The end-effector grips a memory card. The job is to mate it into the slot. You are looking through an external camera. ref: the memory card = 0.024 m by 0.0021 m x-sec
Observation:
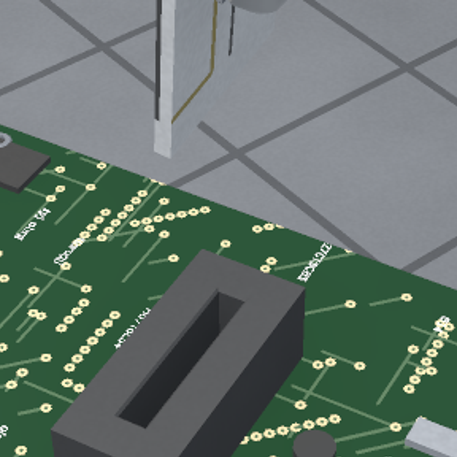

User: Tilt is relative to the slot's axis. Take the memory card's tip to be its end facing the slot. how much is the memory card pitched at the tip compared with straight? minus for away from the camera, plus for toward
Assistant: -9°

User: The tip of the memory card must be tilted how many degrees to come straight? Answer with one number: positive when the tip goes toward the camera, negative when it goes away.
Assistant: +9°

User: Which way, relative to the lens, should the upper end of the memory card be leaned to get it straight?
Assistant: Away from the lens

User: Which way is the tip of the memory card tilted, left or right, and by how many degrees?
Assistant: Left, 3 degrees

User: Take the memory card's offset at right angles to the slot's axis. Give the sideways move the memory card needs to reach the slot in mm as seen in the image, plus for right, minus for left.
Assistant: -5.0 mm

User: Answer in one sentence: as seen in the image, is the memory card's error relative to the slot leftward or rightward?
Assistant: Its error is rightward.

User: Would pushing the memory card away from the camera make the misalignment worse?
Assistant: Yes

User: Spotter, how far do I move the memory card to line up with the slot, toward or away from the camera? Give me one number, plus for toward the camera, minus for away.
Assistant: +4.3 mm
